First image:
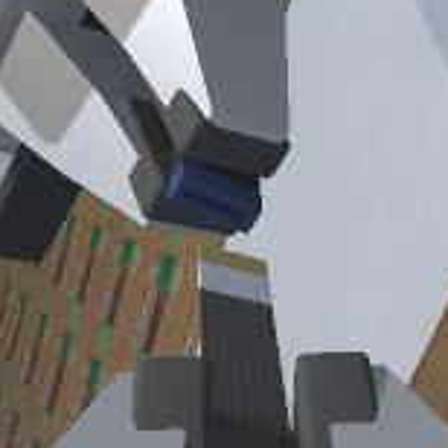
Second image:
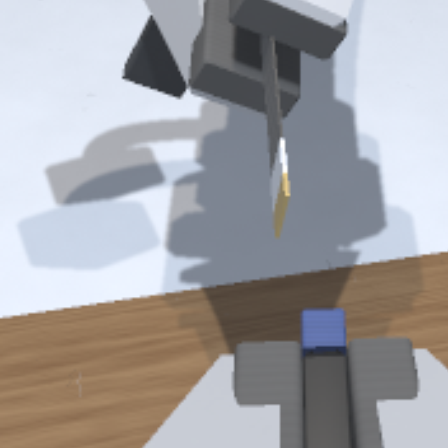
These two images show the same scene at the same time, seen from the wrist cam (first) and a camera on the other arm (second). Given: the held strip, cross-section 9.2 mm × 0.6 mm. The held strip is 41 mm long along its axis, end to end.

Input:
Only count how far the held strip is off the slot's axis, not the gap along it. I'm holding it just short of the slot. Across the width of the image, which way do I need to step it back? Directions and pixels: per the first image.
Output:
To the left.
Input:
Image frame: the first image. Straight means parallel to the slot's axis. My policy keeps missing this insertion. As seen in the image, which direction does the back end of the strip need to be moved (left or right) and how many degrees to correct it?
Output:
Left, 2 degrees
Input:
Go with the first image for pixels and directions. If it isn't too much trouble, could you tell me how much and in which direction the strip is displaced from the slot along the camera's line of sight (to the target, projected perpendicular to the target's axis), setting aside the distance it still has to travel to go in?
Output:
4 mm toward the camera
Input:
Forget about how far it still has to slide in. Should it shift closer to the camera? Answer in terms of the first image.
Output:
No
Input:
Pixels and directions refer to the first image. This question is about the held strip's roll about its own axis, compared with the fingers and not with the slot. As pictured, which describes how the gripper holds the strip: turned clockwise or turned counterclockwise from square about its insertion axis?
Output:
It's held turned clockwise from square.
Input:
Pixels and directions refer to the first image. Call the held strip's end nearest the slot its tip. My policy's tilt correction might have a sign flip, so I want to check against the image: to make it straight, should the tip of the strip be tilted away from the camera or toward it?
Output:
The tip should be tilted toward the camera.
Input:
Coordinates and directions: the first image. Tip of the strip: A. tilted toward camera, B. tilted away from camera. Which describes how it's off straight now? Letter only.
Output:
B
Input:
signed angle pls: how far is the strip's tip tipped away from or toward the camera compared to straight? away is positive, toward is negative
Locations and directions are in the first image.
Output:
+3°
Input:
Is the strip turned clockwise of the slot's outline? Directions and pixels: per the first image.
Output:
No.
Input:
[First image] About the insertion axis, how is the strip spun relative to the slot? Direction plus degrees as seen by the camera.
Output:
CCW 9°
